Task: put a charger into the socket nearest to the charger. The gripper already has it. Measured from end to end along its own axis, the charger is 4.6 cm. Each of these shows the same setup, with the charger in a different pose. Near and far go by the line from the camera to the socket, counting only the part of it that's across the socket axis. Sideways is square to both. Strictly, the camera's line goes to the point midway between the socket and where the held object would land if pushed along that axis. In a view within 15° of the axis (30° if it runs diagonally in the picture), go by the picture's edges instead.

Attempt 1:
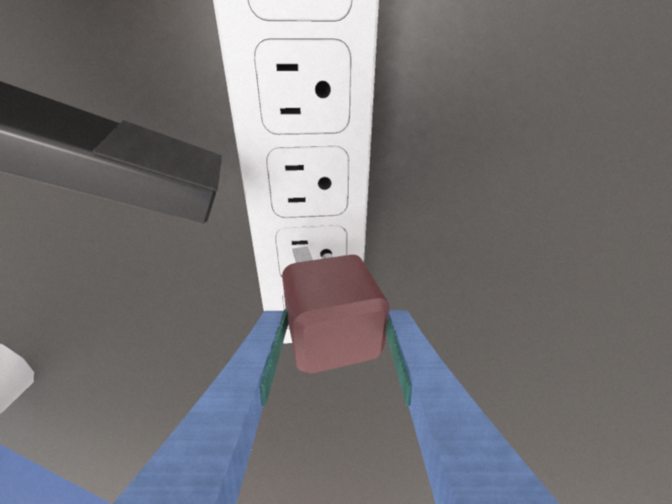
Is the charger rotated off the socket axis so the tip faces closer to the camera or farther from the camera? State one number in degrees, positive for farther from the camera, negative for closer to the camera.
-1
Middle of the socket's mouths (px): (312, 254)
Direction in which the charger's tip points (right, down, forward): [-0.27, -0.52, 0.81]

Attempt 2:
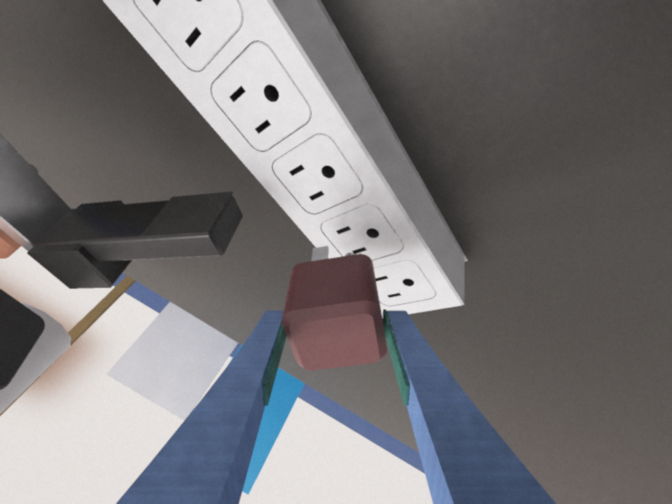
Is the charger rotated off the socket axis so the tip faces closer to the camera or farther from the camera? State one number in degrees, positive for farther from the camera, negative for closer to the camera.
16
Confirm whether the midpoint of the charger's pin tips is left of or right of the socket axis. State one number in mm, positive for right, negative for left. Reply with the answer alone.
-6.8
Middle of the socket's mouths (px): (361, 237)
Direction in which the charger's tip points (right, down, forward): [0.00, -0.53, 0.85]

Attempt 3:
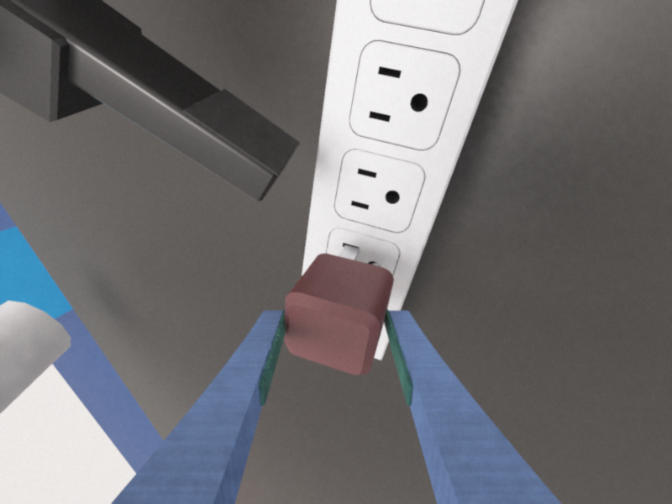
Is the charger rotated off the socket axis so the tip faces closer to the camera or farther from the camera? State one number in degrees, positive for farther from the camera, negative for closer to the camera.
1
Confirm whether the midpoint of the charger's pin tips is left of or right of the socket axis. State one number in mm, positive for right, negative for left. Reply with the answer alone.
1.4
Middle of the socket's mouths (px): (359, 262)
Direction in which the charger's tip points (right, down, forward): [0.31, -0.47, 0.83]

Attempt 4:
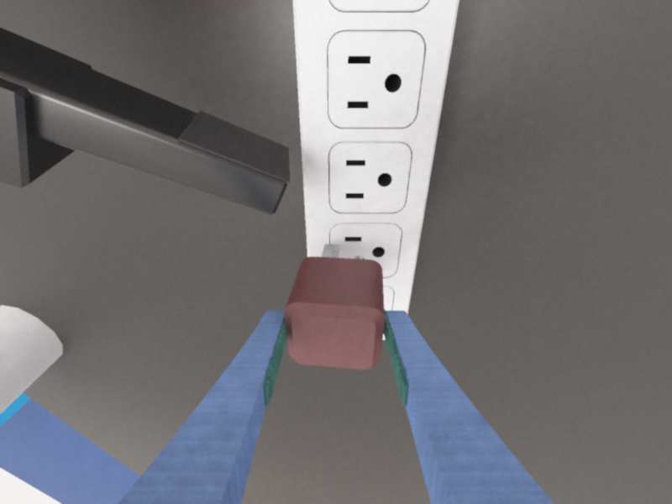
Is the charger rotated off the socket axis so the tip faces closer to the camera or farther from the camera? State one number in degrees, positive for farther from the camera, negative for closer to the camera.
1
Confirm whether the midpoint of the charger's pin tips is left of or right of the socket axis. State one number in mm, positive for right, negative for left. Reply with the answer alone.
-8.7
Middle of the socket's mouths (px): (364, 252)
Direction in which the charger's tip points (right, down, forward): [0.10, -0.53, 0.84]

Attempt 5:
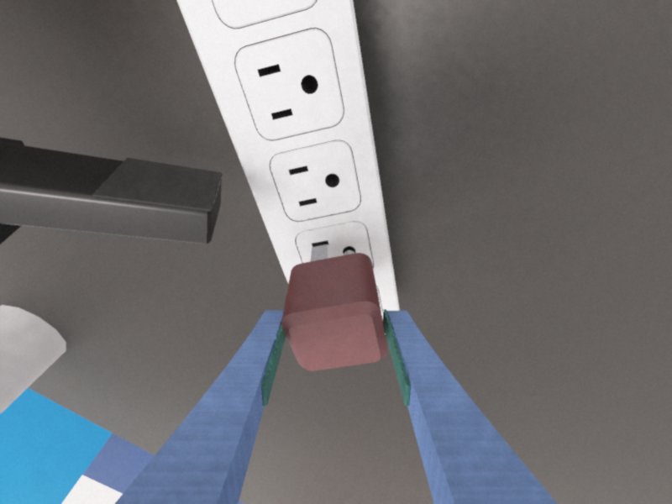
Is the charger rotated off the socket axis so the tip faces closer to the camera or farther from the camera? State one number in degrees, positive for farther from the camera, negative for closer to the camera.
0
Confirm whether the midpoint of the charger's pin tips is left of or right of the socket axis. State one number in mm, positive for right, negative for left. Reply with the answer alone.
0.0
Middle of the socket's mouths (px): (335, 254)
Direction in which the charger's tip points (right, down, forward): [-0.01, -0.55, 0.83]

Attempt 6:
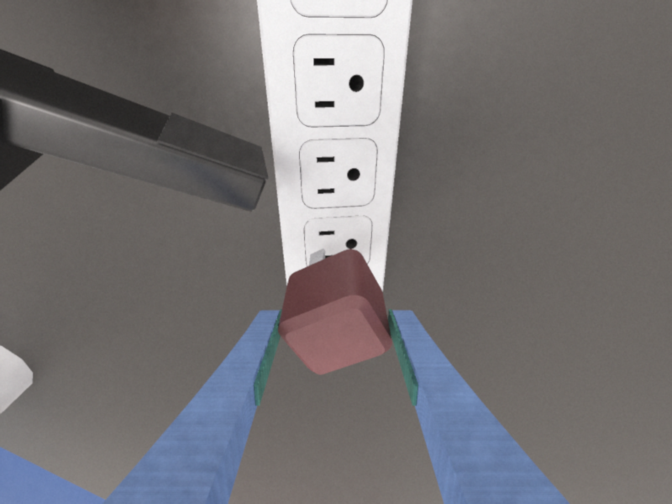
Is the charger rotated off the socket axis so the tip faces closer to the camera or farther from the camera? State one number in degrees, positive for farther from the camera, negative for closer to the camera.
2
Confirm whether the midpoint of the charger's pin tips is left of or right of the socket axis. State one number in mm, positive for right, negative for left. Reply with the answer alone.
-2.5
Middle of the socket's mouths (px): (338, 244)
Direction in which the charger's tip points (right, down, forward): [0.00, -0.53, 0.85]

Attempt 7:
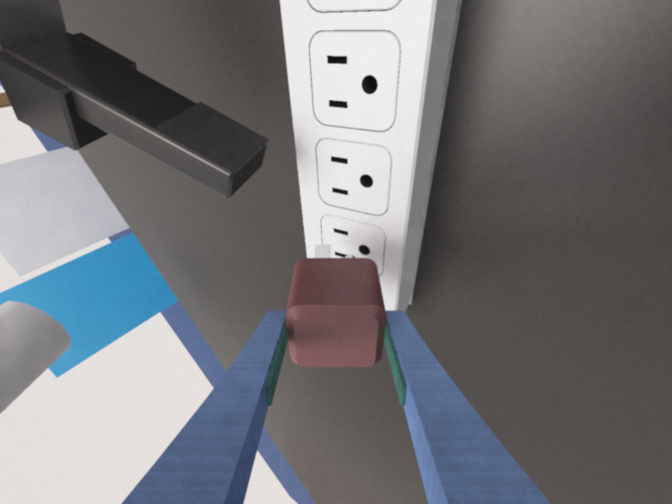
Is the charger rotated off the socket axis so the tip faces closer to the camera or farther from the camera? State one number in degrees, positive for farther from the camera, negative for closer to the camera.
19
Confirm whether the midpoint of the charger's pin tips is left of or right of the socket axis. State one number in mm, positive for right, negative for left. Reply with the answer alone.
-2.2
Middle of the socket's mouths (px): (351, 246)
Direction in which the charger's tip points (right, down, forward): [0.00, -0.53, 0.85]

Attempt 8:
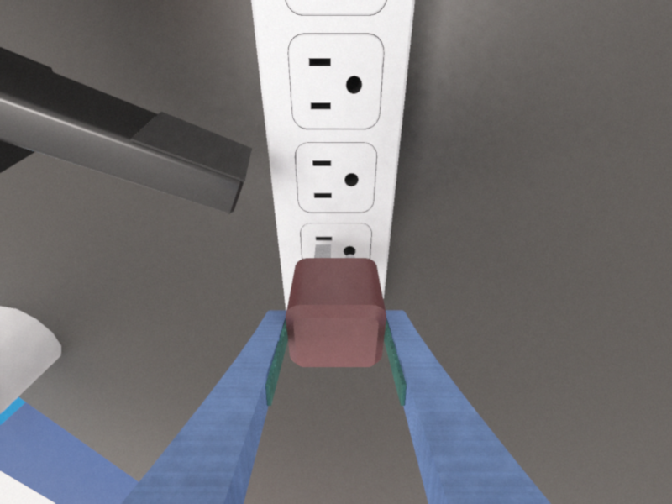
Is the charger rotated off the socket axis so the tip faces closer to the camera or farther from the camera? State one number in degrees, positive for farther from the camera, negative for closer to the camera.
0
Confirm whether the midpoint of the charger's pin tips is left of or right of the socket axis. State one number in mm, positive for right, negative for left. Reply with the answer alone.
0.0
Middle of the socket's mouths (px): (336, 251)
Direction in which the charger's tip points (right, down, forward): [0.00, -0.53, 0.85]
